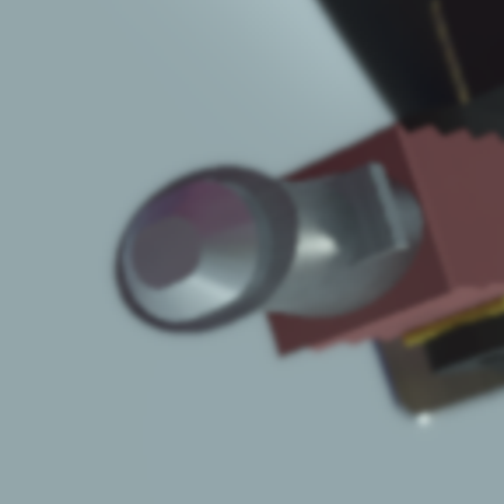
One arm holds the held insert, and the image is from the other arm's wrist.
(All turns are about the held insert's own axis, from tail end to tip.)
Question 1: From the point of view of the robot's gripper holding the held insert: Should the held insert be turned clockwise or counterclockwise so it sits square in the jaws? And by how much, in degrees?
0°
